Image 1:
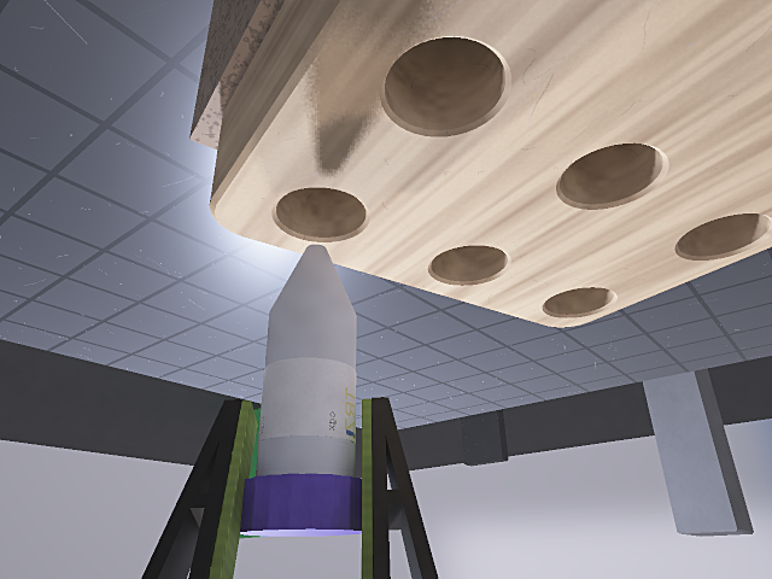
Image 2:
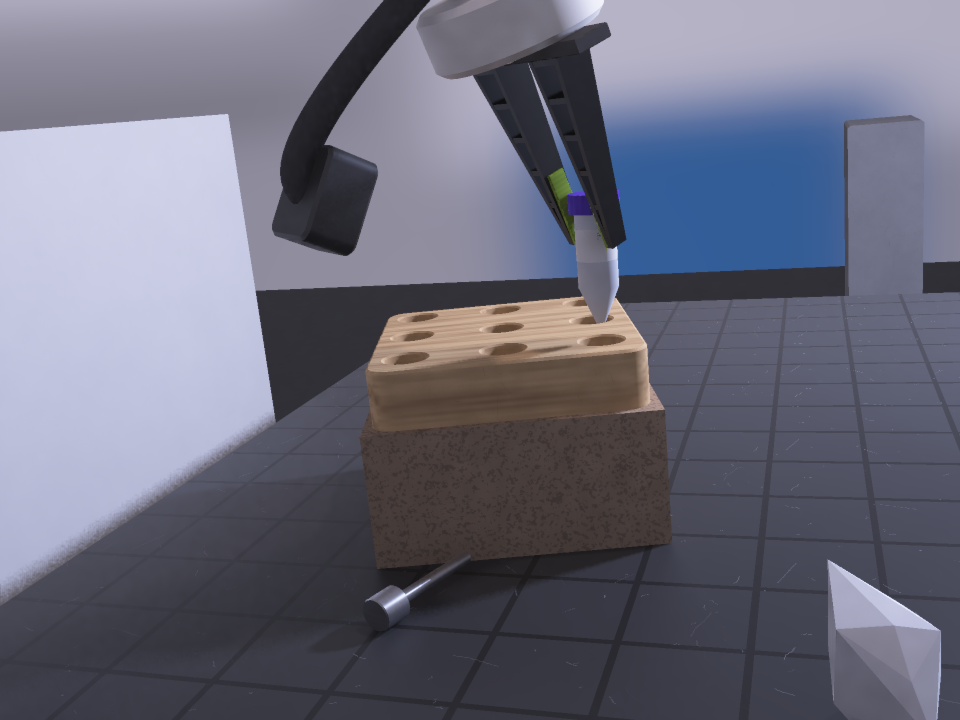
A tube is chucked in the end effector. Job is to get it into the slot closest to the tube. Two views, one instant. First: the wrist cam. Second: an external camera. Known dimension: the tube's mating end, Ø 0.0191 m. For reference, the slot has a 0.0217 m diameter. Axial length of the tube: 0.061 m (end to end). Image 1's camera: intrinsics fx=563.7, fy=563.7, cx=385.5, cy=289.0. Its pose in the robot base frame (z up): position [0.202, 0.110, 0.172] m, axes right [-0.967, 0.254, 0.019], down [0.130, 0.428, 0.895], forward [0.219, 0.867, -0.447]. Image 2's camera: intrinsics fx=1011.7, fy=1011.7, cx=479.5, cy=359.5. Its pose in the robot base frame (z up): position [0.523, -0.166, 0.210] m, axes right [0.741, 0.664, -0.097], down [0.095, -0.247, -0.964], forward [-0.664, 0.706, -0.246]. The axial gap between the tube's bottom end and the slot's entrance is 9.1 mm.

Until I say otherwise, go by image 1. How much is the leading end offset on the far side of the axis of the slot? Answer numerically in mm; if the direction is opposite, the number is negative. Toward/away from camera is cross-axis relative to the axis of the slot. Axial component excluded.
-0.1
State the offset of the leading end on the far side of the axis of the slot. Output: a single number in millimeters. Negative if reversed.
-0.1
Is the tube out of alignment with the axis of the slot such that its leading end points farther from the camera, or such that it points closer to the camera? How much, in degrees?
0°
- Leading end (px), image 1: (316, 249)
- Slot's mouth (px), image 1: (321, 217)
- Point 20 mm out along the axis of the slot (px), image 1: (318, 291)
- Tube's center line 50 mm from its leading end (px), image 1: (306, 471)
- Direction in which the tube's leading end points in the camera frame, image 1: [-0.01, -0.90, 0.44]
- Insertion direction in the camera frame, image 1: [-0.02, -0.89, 0.45]
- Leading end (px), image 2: (600, 321)
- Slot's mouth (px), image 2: (601, 339)
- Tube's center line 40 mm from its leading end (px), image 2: (595, 237)
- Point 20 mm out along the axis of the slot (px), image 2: (598, 298)
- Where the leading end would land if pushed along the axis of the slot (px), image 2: (602, 340)
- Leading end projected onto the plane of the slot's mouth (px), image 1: (317, 216)
